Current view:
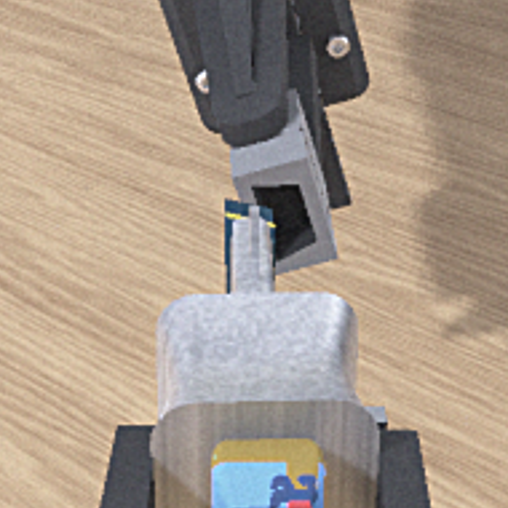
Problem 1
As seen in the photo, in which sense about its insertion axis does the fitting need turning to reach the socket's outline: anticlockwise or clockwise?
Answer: anticlockwise
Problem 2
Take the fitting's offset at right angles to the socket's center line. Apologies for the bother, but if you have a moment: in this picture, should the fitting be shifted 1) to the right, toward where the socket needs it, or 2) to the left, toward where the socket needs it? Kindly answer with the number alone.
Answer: 1
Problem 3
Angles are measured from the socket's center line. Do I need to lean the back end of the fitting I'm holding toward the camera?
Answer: No.
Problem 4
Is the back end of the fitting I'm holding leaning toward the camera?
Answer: Yes.
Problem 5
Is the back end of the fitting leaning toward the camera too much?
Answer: Yes
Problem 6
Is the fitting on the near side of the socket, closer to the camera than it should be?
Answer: Yes
